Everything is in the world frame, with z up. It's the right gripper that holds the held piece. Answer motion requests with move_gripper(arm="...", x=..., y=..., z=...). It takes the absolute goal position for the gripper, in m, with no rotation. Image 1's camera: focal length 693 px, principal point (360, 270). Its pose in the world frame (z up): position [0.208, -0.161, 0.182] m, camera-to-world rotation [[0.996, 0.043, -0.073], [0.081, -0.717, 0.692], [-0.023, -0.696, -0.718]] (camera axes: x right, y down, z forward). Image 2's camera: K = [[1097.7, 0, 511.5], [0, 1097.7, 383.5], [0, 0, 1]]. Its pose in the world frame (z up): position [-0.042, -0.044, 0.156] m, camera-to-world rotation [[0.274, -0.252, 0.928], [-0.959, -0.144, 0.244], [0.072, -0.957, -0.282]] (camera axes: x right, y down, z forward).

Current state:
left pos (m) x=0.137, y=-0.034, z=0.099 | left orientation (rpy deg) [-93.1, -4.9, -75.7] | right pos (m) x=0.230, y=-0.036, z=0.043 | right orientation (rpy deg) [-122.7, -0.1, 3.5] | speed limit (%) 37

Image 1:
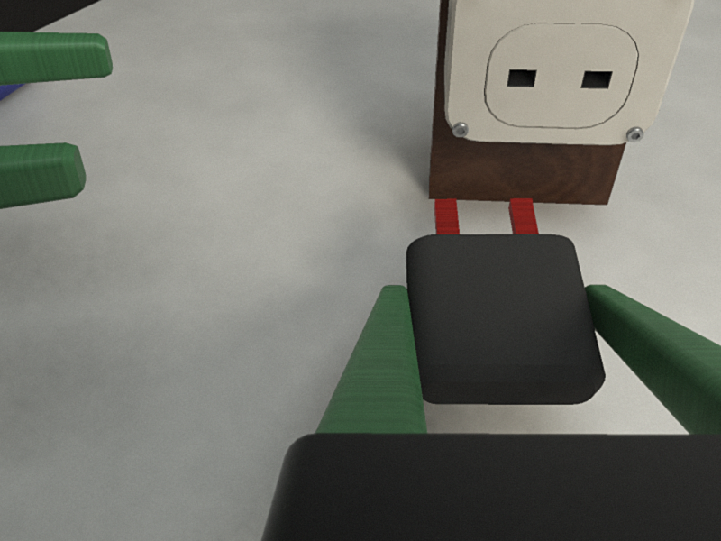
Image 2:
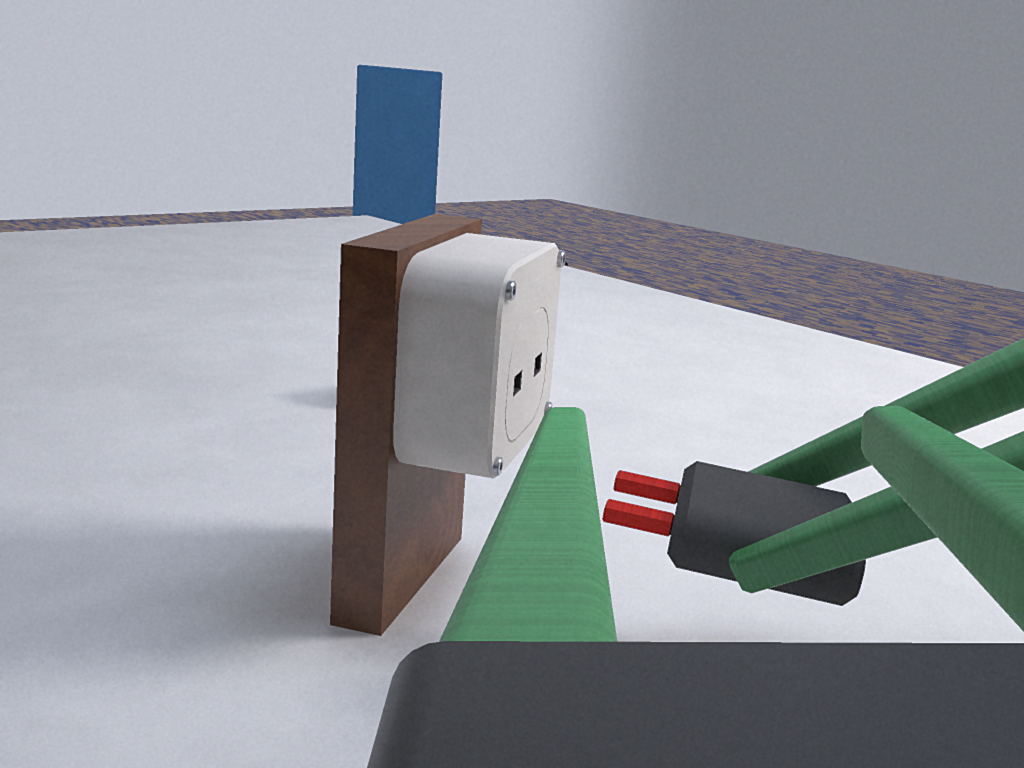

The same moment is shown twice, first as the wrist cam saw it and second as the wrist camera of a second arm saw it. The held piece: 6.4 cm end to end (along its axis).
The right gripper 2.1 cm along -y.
move_gripper(arm="right", x=0.230, y=-0.057, z=0.043)
